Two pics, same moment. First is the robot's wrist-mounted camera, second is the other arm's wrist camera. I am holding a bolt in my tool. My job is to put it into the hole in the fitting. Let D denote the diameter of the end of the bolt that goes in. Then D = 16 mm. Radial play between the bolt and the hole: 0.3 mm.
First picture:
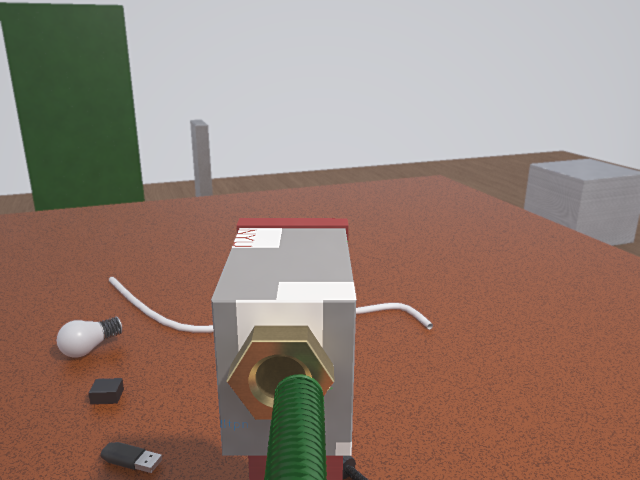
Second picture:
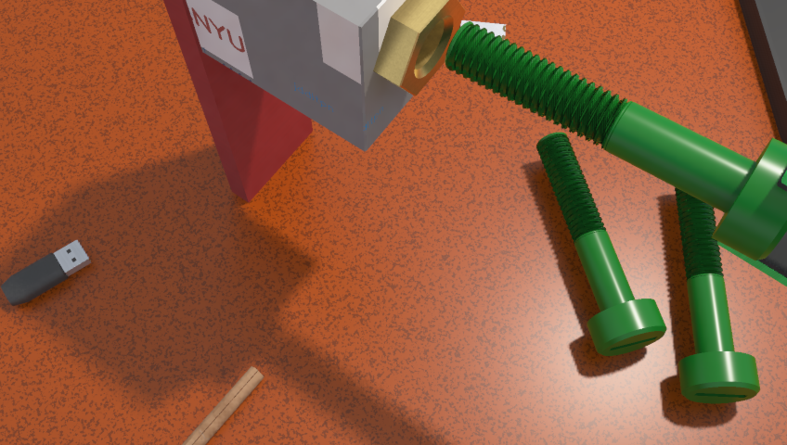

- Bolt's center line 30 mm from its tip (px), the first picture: x=296, y=459
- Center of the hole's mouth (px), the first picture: x=280, y=381
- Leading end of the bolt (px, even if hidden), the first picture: x=299, y=394
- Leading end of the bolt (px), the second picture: x=458, y=44
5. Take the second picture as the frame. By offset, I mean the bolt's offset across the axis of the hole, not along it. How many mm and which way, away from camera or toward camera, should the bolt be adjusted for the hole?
5 mm toward the camera.
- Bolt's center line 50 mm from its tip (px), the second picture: x=607, y=120
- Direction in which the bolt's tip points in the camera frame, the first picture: [-0.01, -0.30, 0.95]
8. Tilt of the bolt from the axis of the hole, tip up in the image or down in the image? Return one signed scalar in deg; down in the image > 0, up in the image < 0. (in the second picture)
2
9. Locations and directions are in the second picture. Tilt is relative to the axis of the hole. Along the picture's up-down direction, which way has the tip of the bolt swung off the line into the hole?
Downward
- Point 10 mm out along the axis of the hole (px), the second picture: x=462, y=63
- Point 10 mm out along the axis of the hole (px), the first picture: x=278, y=401
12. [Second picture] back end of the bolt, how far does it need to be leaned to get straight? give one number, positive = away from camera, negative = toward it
+2°
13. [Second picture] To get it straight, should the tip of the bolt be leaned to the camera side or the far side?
Lean it 2° to the camera side.
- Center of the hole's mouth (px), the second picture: x=434, y=47
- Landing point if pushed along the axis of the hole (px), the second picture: x=445, y=37
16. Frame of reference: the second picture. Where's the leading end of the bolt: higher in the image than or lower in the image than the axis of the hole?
Higher
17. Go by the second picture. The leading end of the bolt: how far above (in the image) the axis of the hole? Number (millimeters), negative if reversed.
4
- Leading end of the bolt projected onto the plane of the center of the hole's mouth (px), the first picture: x=299, y=386
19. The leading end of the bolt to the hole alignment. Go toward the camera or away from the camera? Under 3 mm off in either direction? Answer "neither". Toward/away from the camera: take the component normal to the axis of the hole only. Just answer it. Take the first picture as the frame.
neither
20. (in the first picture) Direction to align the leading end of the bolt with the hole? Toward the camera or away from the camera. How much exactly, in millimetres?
Toward, 1 mm
